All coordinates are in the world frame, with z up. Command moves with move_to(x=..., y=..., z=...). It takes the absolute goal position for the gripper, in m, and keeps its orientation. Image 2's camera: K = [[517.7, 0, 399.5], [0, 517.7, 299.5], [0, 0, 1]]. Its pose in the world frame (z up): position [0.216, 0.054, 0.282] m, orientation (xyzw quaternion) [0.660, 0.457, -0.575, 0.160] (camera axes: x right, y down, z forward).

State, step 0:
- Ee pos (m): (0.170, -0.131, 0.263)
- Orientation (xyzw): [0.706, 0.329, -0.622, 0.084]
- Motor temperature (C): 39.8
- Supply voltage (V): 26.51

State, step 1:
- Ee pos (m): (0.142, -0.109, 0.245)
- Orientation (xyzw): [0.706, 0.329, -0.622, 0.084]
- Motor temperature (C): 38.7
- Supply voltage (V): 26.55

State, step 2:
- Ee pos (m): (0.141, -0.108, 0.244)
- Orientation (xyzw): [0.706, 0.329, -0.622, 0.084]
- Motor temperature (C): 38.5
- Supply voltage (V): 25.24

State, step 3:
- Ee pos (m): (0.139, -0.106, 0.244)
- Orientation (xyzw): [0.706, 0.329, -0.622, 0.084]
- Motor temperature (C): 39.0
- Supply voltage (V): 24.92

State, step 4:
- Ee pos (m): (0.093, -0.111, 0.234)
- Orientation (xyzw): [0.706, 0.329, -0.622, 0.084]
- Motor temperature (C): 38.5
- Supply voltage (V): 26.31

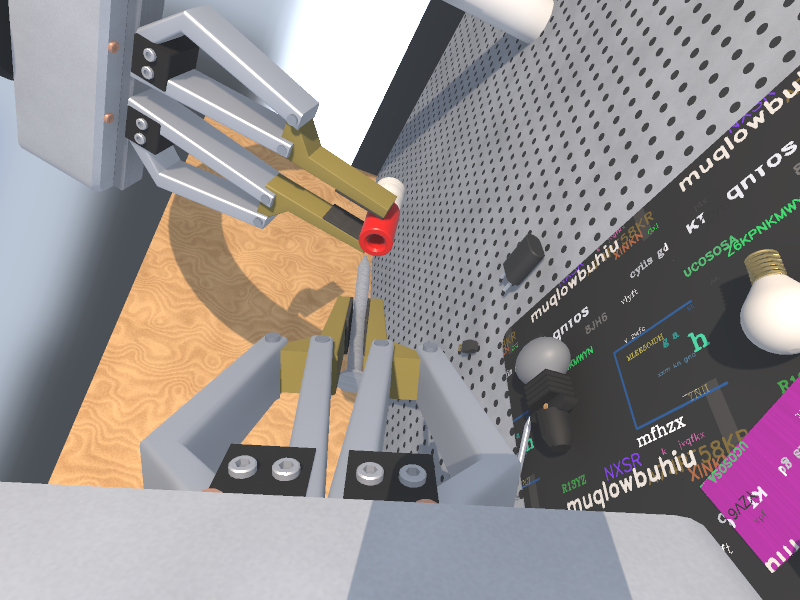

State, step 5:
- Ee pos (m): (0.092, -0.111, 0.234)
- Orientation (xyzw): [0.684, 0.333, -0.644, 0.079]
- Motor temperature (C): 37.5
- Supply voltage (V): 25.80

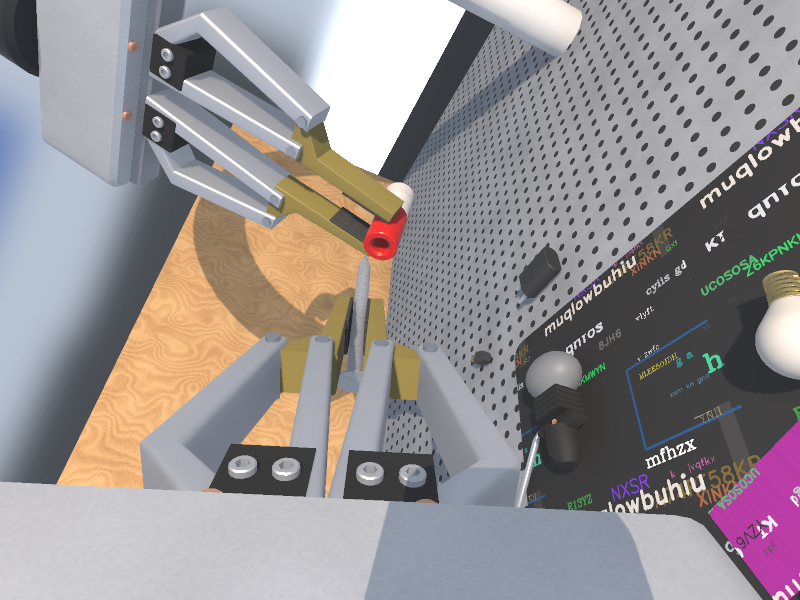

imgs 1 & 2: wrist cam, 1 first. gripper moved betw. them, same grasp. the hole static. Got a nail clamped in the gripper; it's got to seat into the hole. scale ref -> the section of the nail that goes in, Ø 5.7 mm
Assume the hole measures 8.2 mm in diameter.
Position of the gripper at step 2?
(0.141, -0.108, 0.244)
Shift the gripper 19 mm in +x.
move_to(x=0.111, y=-0.111, z=0.234)
